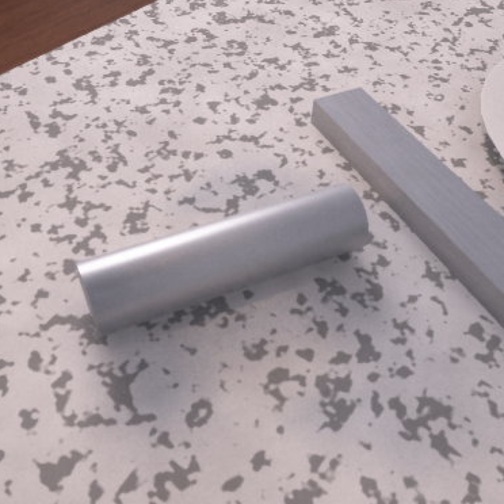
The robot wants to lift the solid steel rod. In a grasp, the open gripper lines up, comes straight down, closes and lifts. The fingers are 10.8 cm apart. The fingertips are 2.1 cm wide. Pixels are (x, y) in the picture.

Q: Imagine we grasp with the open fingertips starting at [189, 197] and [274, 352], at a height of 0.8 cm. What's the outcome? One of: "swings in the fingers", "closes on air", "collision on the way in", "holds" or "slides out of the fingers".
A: holds
